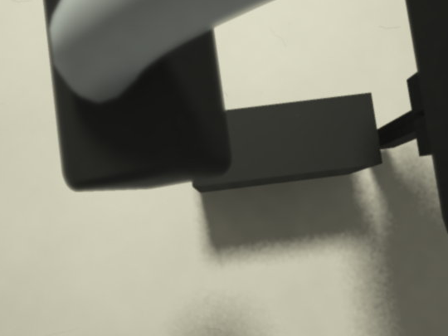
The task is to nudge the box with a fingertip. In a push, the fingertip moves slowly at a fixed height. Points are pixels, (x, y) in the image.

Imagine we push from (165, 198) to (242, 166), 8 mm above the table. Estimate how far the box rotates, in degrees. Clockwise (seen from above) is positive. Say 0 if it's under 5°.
0
